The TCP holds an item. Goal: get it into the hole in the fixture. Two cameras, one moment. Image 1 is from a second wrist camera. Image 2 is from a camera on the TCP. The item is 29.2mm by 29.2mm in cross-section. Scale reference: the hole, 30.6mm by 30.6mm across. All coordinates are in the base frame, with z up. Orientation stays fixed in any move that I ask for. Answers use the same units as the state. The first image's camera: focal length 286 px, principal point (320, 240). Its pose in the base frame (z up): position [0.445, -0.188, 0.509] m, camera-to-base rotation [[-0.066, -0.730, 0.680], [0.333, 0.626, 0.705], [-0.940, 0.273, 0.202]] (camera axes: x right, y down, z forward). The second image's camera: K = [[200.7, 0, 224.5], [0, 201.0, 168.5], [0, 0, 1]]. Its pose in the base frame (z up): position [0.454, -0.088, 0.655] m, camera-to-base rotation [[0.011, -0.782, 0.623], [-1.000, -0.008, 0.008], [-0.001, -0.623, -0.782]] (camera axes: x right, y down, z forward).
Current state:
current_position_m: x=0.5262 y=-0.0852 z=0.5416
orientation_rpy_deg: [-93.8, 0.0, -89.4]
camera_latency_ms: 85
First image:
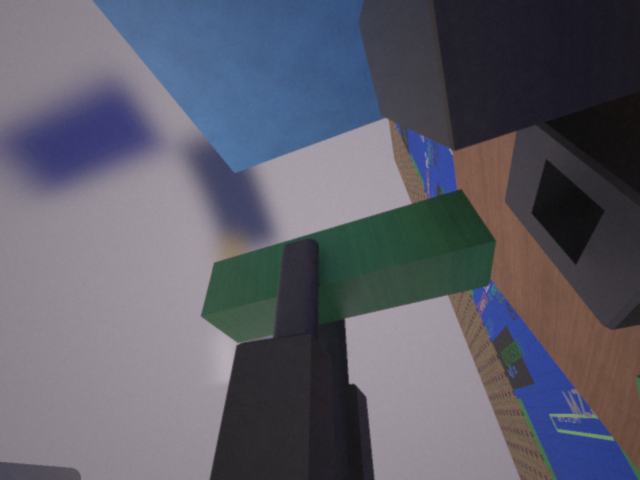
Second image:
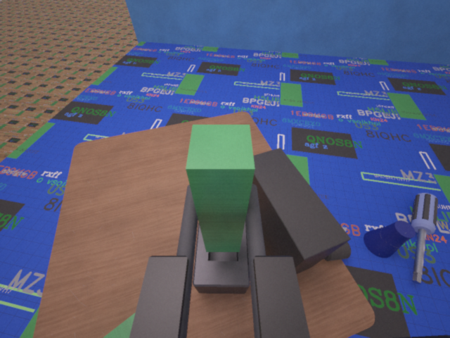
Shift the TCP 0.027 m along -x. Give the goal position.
x=0.4992 y=-0.0852 z=0.5416
